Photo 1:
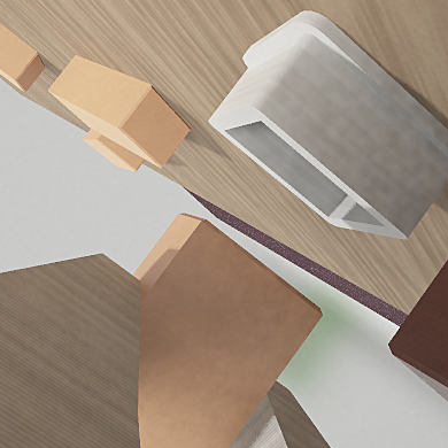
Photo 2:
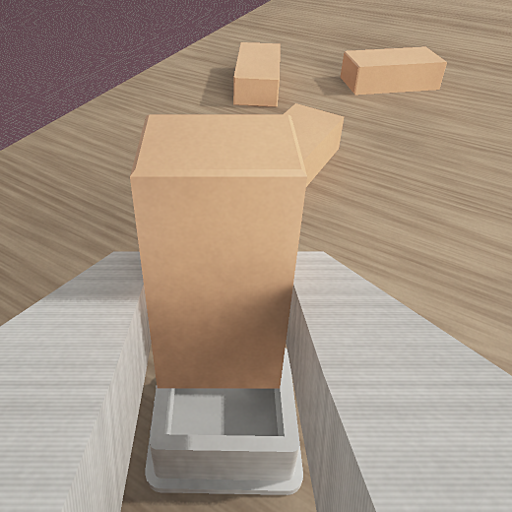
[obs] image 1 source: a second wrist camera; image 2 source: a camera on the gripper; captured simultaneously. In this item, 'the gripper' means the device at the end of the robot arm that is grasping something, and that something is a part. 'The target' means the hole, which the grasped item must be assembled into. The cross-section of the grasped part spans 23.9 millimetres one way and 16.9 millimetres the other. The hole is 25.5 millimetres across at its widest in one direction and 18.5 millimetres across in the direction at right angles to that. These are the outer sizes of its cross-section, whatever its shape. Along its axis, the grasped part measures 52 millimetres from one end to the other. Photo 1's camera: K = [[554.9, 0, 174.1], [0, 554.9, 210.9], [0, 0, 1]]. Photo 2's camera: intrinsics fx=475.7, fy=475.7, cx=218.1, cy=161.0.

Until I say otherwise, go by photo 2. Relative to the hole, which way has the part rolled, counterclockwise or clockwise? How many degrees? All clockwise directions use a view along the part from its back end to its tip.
1° counterclockwise
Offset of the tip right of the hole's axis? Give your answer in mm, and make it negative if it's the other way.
-1.4
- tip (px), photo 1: x=248, y=257
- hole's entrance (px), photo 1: x=298, y=175
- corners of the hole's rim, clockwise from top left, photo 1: x=223, y=130, x=260, y=120, x=385, y=226, x=328, y=217
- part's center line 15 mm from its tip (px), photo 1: x=193, y=332
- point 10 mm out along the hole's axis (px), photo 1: x=262, y=223
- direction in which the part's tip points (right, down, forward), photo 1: [0.60, -0.80, 0.07]
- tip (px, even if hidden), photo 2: x=218, y=351
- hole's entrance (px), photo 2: x=224, y=393
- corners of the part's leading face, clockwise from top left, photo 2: x=168, y=320, x=268, y=320, x=275, y=386, x=161, y=386
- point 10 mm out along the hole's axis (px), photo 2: x=225, y=367
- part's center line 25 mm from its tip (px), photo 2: x=218, y=267
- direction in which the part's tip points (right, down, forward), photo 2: [0.00, 0.83, 0.56]
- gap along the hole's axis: 15.8 mm
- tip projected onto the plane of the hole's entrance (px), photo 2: x=218, y=393
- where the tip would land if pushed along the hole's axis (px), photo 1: x=305, y=180
